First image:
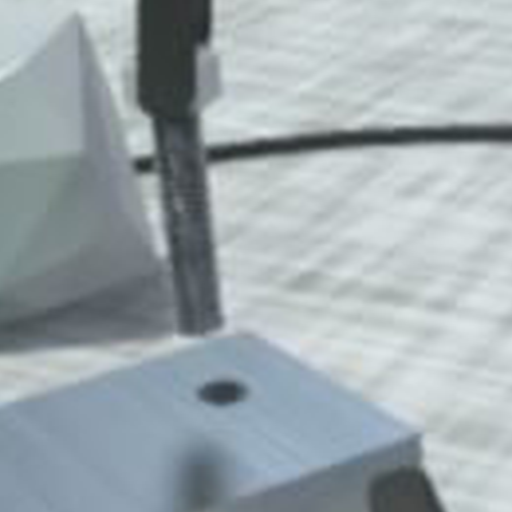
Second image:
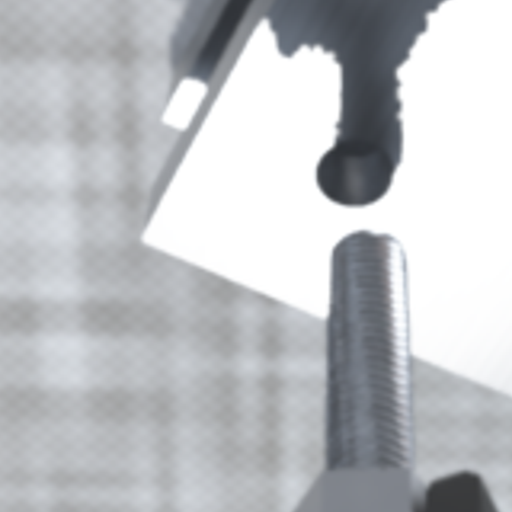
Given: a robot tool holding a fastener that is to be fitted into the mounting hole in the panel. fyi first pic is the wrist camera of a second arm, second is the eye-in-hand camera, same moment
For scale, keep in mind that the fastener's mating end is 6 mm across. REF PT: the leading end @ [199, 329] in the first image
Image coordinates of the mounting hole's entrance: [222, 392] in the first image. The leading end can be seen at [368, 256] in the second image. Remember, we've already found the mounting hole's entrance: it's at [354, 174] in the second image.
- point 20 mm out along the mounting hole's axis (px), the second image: [352, 330]

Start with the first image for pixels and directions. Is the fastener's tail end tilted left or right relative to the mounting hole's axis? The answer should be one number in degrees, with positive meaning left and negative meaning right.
3
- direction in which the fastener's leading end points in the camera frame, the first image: [0.10, 0.94, 0.32]
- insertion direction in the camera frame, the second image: [0.01, -0.54, 0.84]

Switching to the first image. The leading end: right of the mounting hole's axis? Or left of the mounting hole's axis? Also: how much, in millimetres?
left, 2.4 mm
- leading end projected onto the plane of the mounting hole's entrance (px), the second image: [368, 197]
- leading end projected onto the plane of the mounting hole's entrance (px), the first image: [202, 393]
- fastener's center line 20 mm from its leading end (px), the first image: [180, 161]
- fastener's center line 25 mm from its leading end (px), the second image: [369, 500]

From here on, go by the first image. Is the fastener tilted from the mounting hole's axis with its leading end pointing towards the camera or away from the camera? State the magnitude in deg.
towards, 2°

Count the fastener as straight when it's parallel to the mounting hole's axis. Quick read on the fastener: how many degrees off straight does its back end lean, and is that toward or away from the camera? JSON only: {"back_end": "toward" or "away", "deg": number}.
{"back_end": "away", "deg": 2}

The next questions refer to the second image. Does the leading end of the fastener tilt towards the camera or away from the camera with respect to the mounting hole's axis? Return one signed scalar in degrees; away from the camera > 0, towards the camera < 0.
-4

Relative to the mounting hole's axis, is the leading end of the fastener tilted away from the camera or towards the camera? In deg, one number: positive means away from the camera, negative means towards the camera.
-4

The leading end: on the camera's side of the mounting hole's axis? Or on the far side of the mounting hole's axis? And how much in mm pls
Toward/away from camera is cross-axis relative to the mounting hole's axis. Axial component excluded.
far side, 2.1 mm

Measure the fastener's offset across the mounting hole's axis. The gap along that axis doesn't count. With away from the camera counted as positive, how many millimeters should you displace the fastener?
-2.1 mm
